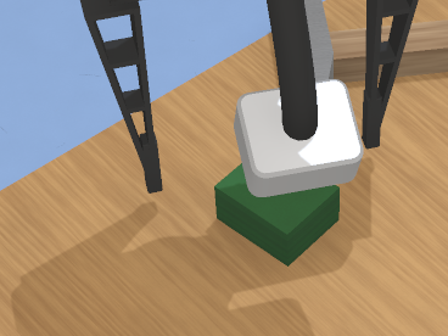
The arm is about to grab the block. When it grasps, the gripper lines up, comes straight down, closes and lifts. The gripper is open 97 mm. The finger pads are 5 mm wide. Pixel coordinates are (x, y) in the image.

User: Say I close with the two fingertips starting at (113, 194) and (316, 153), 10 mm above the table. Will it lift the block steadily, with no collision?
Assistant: No
